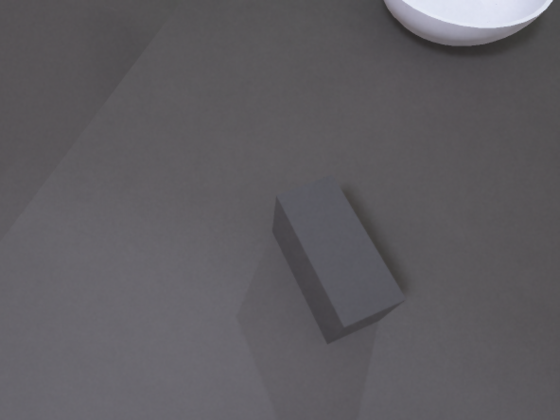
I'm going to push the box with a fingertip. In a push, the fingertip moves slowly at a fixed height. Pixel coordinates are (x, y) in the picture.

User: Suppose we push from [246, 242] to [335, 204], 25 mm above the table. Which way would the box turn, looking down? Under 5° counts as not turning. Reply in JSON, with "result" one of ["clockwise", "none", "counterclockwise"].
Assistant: {"result": "clockwise"}
